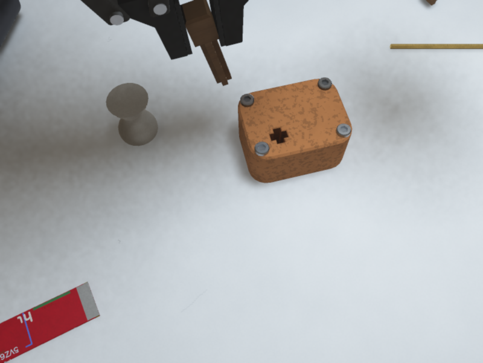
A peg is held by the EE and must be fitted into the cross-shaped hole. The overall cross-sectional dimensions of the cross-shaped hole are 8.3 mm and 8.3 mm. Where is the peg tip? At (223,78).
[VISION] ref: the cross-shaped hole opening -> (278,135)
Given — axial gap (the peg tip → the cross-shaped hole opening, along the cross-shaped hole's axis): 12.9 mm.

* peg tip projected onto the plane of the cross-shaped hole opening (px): (225,95)
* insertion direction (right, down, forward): [0.02, 0.44, 0.90]
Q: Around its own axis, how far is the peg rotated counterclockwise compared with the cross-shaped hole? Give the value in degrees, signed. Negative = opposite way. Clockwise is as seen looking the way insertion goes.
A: 0.0
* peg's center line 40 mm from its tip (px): (200,24)
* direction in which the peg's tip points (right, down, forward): [0.19, 0.33, 0.93]
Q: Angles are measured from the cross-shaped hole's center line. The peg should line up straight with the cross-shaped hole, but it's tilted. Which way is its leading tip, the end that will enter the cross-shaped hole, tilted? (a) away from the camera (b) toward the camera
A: a
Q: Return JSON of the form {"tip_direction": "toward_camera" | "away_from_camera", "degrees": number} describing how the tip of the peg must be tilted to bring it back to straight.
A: {"tip_direction": "toward_camera", "degrees": 6.5}
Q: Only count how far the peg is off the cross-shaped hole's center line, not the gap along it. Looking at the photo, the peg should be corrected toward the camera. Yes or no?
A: Yes
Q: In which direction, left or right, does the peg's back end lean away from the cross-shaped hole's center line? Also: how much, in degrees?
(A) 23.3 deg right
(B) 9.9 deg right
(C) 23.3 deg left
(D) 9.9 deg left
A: D
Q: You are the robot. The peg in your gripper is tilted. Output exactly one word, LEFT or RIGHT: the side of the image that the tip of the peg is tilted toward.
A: RIGHT
